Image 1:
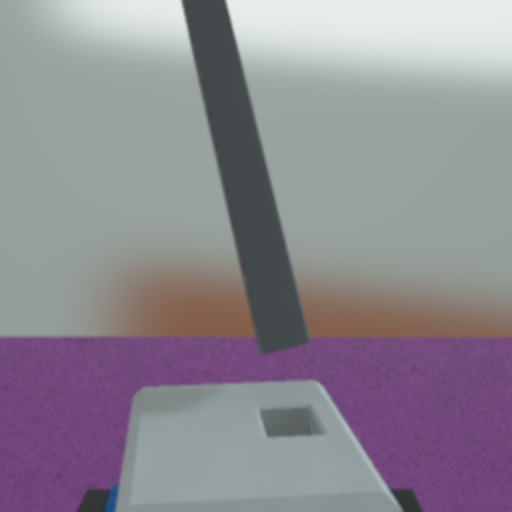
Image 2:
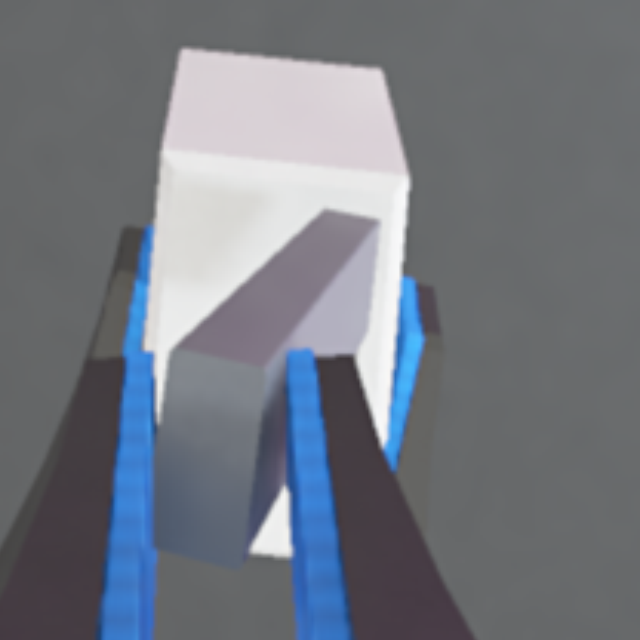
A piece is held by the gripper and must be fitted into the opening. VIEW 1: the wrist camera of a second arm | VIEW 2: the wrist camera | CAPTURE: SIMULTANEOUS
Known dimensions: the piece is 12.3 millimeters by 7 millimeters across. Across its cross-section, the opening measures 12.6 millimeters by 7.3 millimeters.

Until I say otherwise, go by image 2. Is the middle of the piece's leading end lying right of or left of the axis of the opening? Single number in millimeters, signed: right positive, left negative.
3.1
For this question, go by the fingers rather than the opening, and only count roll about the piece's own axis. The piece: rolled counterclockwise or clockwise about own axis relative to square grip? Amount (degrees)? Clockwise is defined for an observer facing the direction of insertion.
10° clockwise
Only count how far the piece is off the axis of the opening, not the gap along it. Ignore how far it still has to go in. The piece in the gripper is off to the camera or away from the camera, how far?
To the camera, 11.1 mm.
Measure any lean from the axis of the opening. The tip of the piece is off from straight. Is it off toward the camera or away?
away
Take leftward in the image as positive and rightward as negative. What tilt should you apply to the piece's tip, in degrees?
9°
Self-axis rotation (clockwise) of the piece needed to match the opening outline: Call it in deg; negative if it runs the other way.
-2
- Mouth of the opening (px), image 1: (289, 419)
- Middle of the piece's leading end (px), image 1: (284, 349)
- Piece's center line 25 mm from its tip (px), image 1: (246, 186)
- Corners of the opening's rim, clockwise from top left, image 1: (257, 406), (308, 404), (324, 433), (267, 436)
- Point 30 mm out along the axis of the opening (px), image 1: (284, 192)
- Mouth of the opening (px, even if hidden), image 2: (325, 342)
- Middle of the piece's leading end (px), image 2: (345, 269)
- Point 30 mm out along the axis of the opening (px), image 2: (337, 489)
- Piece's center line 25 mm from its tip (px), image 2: (314, 310)
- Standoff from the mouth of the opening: 6.4 mm
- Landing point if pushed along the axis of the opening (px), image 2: (342, 246)
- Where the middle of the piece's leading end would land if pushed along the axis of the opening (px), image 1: (285, 394)
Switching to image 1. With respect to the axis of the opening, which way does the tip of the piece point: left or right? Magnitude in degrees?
13° right
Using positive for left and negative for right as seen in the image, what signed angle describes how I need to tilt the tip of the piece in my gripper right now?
13°
